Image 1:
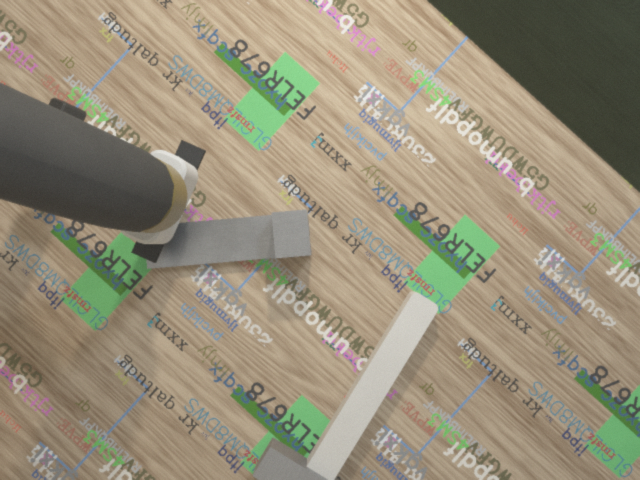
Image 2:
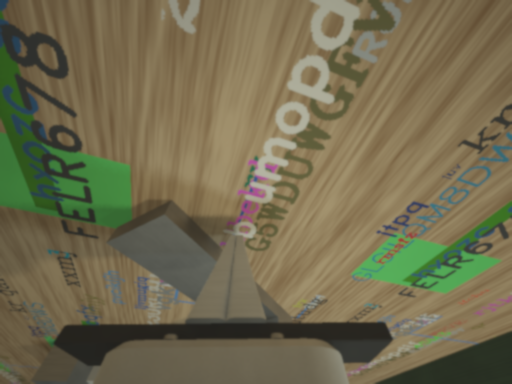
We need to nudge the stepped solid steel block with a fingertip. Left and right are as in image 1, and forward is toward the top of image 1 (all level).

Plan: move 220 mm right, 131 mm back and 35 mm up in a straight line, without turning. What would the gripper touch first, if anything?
The stepped solid steel block
